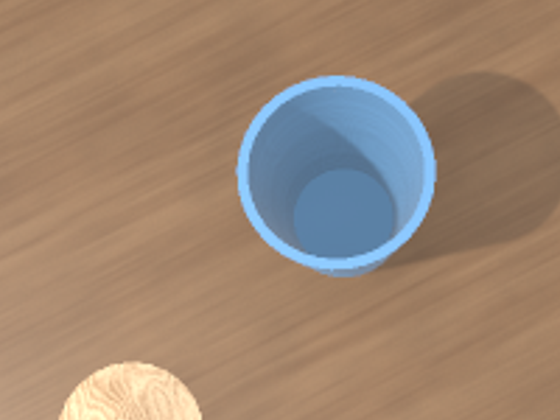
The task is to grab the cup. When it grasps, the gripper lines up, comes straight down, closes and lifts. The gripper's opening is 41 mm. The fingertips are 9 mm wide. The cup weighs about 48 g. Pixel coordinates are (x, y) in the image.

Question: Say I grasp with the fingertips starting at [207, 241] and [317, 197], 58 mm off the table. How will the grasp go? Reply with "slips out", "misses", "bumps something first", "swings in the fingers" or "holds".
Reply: holds
